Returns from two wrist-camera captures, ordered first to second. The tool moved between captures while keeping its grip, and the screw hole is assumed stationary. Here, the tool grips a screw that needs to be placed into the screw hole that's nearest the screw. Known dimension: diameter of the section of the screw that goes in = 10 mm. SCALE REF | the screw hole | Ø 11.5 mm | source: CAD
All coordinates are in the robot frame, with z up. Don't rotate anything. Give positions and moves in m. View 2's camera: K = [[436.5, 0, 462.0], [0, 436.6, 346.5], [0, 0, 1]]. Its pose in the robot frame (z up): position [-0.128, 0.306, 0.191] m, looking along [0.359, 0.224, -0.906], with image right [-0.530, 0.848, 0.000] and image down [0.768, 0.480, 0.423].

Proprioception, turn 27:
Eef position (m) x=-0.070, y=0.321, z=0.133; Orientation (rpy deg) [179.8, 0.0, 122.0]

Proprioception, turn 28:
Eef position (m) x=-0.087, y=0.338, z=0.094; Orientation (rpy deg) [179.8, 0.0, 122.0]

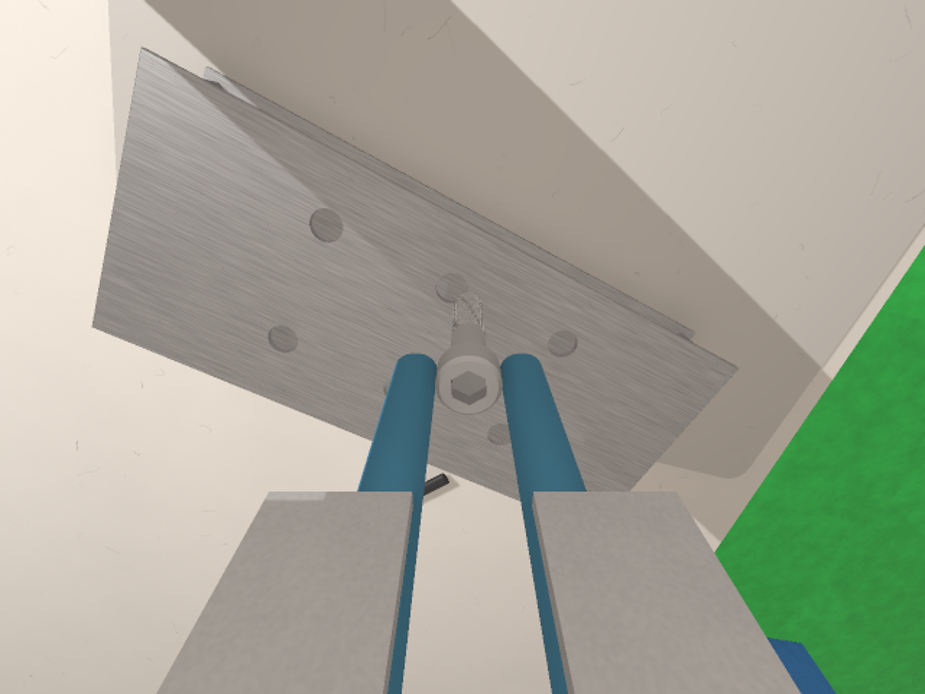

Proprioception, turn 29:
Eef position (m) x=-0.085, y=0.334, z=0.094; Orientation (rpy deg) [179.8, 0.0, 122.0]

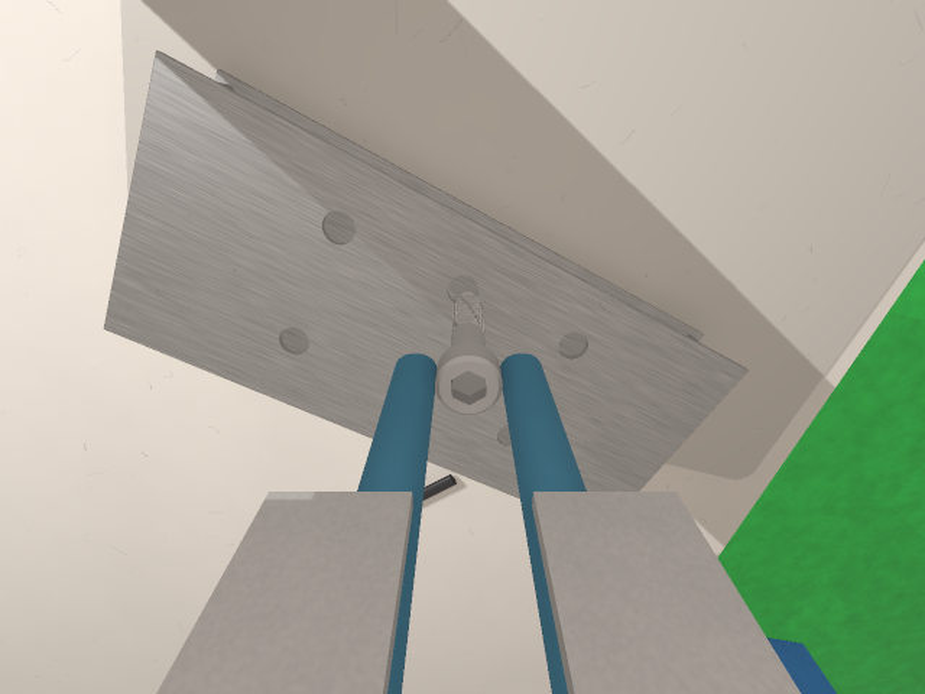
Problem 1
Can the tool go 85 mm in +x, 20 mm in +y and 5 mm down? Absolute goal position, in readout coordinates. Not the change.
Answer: x=0.000, y=0.354, z=0.089
